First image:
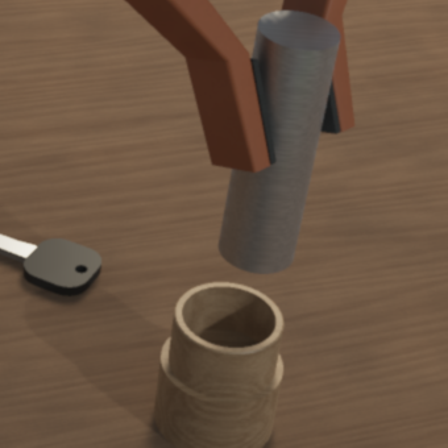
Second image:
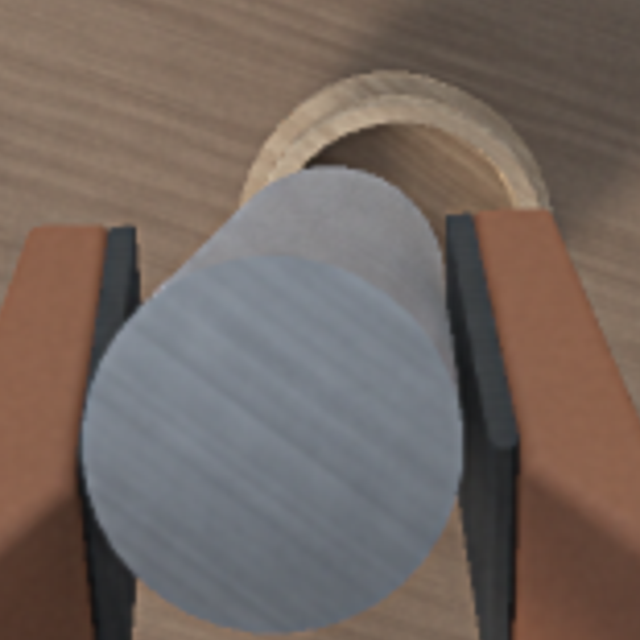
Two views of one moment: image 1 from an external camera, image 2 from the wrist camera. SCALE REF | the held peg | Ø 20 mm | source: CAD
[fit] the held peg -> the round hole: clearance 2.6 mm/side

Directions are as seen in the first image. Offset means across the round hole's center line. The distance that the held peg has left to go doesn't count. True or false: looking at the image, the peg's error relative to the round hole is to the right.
True
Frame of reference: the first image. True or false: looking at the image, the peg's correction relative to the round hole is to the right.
False
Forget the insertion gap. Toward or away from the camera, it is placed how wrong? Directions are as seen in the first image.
Too far away from the camera
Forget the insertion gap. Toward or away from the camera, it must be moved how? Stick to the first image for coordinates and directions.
Toward the camera
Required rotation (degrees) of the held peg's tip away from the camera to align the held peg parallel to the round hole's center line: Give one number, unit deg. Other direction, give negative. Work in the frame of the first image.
2
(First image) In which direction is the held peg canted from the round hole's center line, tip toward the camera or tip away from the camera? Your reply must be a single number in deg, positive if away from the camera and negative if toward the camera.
-2
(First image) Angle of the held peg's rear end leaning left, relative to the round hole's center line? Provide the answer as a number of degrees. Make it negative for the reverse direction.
-2
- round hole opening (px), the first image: [229, 316]
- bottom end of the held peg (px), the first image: [256, 250]
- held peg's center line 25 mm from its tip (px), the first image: [271, 171]
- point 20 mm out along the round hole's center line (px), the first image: [238, 256]
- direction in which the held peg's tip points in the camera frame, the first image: [-0.12, 0.85, 0.52]
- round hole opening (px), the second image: [399, 251]
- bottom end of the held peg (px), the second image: [329, 281]
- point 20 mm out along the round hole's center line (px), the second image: [406, 278]
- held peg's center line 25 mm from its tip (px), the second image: [314, 325]
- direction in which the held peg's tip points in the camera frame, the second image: [0.01, -0.04, 1.00]
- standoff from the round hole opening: 19.0 mm
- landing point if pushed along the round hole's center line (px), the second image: [331, 255]
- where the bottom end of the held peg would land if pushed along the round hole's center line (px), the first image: [246, 306]
